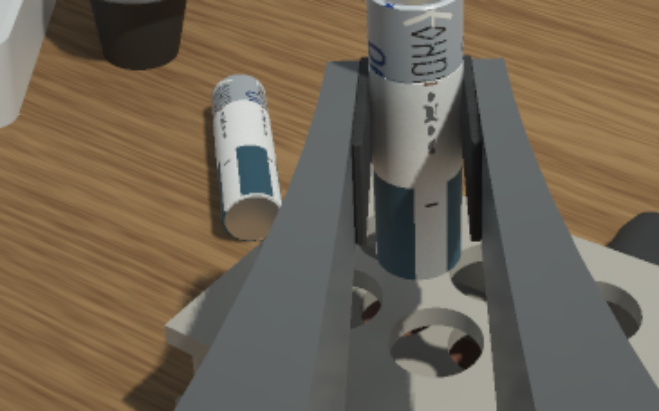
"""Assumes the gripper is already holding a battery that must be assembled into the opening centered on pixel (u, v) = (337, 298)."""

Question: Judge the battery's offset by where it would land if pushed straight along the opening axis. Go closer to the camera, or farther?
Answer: Farther.
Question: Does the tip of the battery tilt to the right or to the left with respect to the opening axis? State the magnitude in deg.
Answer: 1 degree right
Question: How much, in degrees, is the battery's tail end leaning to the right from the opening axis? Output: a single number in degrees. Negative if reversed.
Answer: -1
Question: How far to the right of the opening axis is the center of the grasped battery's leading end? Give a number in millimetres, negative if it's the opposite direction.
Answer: 14.2
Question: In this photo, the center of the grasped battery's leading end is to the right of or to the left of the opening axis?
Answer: Right
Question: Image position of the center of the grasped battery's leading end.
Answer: (418, 252)
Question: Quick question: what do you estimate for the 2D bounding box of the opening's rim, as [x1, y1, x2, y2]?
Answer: [290, 268, 383, 331]
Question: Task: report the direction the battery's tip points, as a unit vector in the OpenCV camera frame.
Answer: [0.00, 0.89, 0.45]
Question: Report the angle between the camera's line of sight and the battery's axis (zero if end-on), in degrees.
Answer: 49
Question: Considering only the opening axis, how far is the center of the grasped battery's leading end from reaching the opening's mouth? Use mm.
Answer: 15.0 mm
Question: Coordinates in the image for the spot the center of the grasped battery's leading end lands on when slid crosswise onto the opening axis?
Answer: (334, 230)
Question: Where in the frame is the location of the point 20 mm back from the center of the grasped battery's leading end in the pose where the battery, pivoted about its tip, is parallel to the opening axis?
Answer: (418, 152)
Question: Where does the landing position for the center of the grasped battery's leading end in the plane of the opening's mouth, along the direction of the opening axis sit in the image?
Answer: (418, 320)
